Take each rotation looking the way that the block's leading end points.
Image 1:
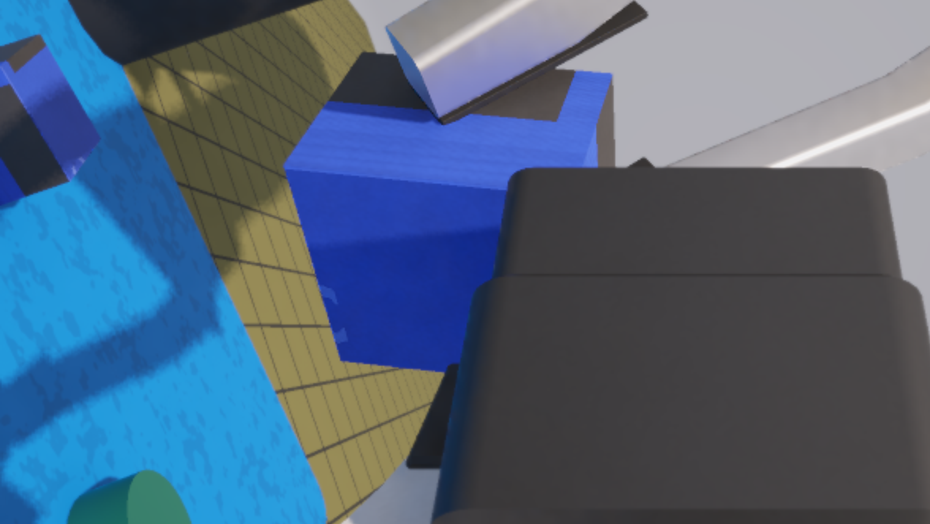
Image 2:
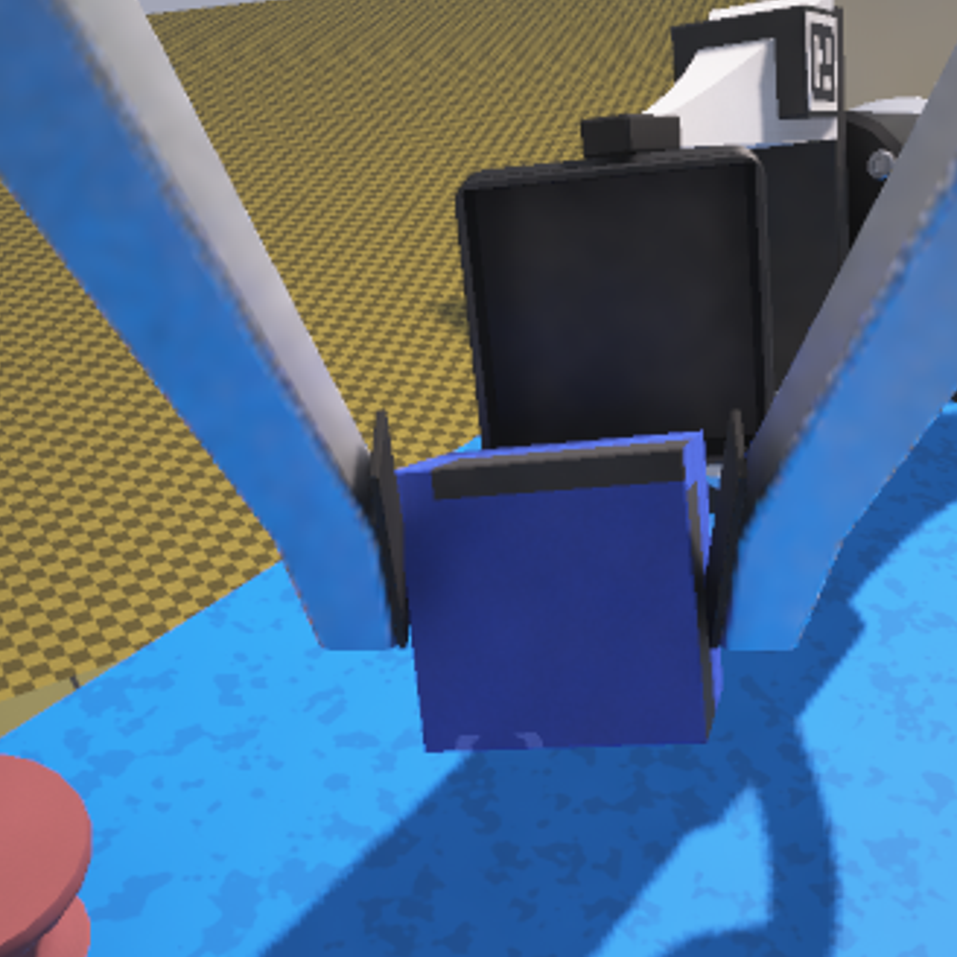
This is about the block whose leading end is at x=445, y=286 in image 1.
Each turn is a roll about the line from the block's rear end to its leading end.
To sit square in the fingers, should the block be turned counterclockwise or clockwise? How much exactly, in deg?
6 deg clockwise
